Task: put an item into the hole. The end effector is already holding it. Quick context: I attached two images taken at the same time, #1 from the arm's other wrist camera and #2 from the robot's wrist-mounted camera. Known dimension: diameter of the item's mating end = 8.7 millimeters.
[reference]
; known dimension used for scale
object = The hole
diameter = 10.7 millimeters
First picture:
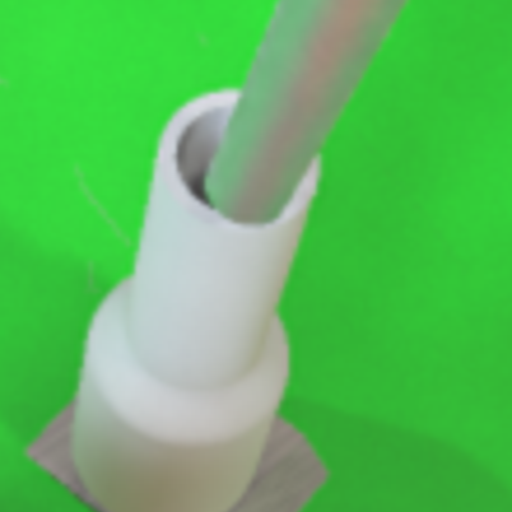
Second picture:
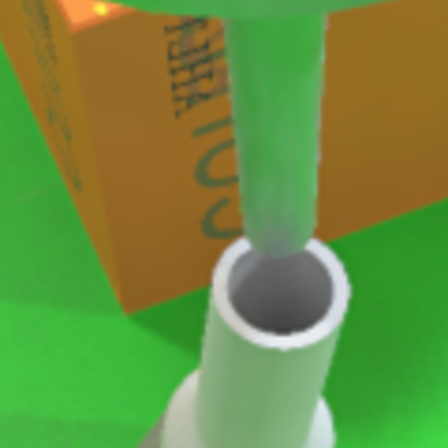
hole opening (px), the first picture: (239, 160)
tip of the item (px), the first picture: (247, 188)
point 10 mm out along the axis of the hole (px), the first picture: (256, 96)
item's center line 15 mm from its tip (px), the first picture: (295, 91)
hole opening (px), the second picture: (280, 288)
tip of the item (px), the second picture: (278, 226)
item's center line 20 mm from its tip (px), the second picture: (276, 121)
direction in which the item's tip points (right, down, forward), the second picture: [0.21, 0.45, 0.87]
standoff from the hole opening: 4 mm
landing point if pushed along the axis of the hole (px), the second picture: (275, 245)
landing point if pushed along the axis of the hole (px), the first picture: (240, 212)

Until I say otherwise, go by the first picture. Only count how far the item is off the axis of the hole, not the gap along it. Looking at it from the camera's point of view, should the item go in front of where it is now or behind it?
behind

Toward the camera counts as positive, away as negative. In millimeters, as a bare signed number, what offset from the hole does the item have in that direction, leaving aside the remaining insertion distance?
5

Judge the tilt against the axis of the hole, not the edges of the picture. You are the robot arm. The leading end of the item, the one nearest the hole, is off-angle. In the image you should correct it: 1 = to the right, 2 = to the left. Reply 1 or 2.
1

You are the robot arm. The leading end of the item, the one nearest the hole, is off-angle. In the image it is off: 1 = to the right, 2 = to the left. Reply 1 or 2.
2

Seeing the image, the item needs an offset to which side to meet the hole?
The left

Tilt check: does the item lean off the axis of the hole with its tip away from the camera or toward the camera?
toward

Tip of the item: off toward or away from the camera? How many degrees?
Toward, 2°

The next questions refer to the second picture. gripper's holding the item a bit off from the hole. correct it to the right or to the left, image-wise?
to the right
